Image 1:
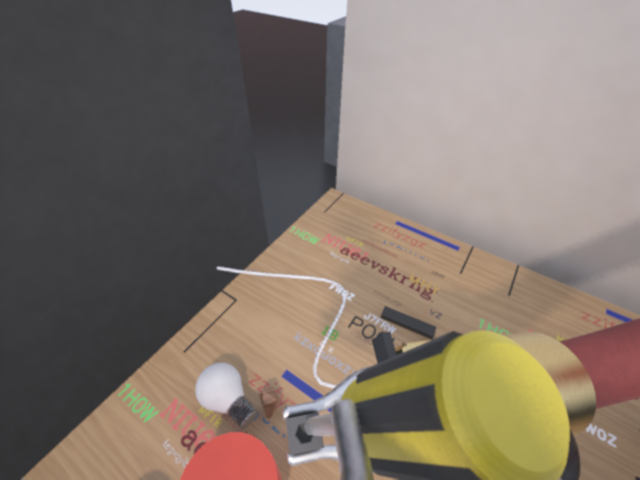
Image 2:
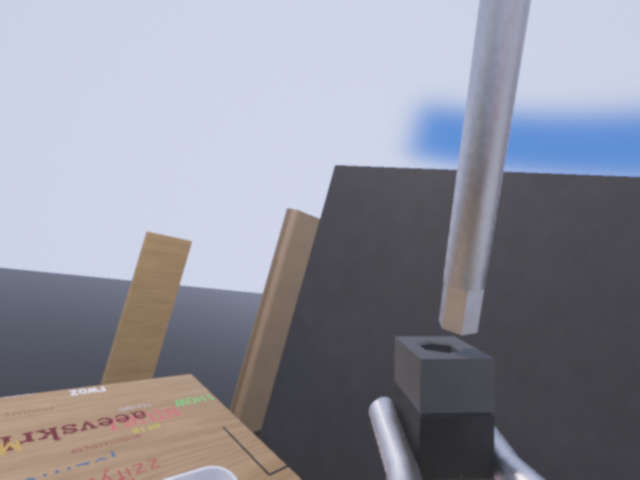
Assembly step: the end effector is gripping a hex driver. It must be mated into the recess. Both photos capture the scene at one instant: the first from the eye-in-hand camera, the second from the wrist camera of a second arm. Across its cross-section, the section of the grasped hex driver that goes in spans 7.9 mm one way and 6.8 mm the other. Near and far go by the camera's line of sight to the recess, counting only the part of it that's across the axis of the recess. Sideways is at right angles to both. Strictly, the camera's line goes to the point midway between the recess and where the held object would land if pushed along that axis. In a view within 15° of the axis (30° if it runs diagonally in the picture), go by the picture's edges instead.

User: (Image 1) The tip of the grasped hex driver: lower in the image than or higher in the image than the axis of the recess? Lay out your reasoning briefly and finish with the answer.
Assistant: Leading end at x=311, y=426, recess at x=304, y=433
Gap along the axis ≈ 4.9 mm
Pushed straight in, it lands at x=311, y=426
Its miss has a component of 6.7 px up in the image
Scale that way ≈ 2.41 px/mm
Offset = 6.7 / 2.41 = 2.8 mm
Answer: Higher
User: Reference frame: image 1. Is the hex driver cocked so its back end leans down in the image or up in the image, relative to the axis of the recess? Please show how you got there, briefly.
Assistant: Leading end at x=311, y=426
50 mm back along its center line: x=351, y=421
If it were straight, that would be at x=314, y=428
The difference has a component of 7.1 px up in the image
At about 3.39 px/mm, that's 7.1 / 3.39 = 2.1 mm
Its back end leans asin(2.1 / 50) = 2° that way, so its leading end points down in the image
Answer: Up
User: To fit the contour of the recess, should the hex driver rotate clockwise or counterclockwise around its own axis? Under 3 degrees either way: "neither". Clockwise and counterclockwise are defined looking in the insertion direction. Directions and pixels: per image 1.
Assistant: Counterclockwise
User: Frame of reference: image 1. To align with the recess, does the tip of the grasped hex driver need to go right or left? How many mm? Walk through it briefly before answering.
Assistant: Leading end at x=311, y=426, recess at x=304, y=433
Gap along the axis ≈ 4.9 mm
Pushed straight in, it lands at x=311, y=426
Its miss has a component of 6.5 px right
Scale that way ≈ 2.08 px/mm
Offset = 6.5 / 2.08 = 3.1 mm
Answer: 3.1 mm left
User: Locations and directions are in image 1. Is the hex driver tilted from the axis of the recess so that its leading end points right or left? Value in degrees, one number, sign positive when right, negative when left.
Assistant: -15
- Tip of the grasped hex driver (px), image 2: x=457, y=328
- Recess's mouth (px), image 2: x=439, y=346
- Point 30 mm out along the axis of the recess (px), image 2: x=440, y=211
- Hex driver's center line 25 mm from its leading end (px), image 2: x=474, y=211
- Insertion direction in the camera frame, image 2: [-0.02, 1.00, -0.03]
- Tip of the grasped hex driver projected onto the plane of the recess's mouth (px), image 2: x=456, y=351
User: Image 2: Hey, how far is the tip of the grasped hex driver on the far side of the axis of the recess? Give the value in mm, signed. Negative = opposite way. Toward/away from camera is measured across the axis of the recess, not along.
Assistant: -2.2
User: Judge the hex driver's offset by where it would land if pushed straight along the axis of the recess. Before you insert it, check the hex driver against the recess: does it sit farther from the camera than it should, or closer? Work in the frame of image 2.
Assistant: Closer
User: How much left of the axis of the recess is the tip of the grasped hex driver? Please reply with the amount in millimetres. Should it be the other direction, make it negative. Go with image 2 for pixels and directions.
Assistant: -3.5
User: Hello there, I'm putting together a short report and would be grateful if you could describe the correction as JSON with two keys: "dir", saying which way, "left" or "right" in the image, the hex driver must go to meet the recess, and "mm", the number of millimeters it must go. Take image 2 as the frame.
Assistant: {"dir": "left", "mm": 3.5}
